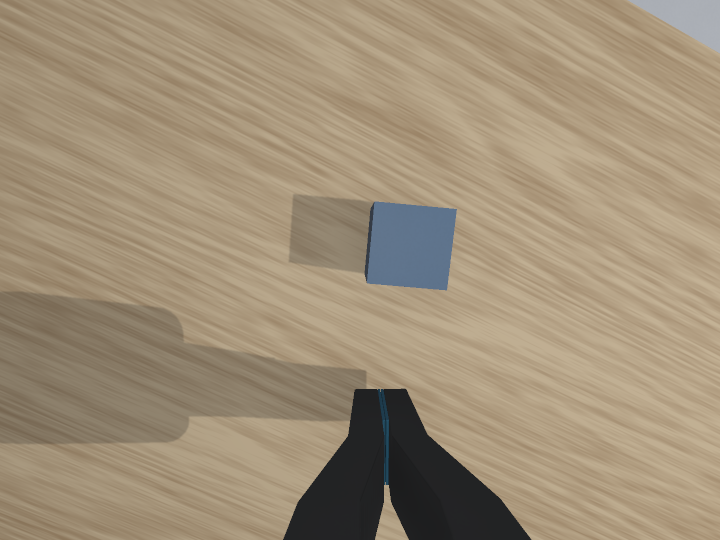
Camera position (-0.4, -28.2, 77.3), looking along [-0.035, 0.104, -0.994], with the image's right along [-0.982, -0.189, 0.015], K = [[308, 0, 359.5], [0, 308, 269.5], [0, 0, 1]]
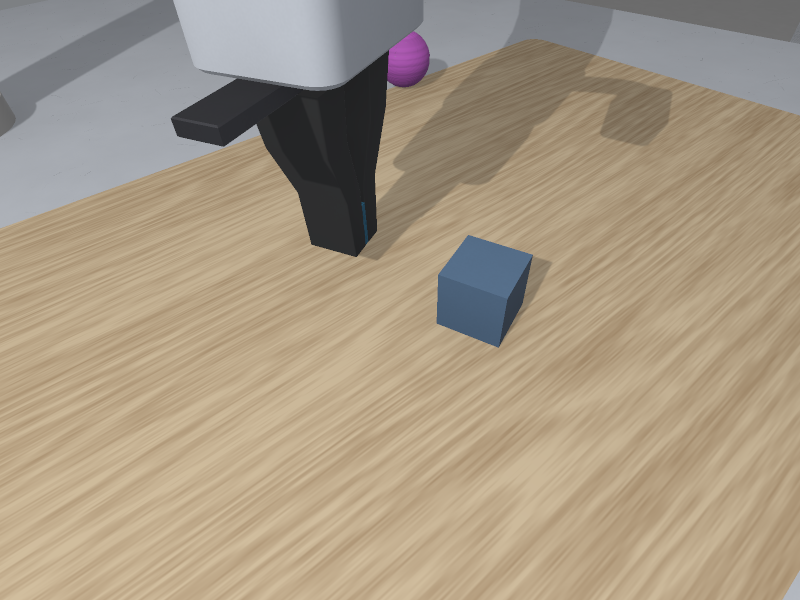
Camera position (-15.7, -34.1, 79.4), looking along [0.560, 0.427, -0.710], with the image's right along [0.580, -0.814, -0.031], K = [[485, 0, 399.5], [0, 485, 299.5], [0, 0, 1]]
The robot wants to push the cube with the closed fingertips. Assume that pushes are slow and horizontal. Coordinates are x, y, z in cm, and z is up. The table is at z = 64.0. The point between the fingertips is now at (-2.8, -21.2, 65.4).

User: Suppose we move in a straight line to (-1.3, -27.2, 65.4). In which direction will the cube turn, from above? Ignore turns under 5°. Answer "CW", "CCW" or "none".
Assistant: CW
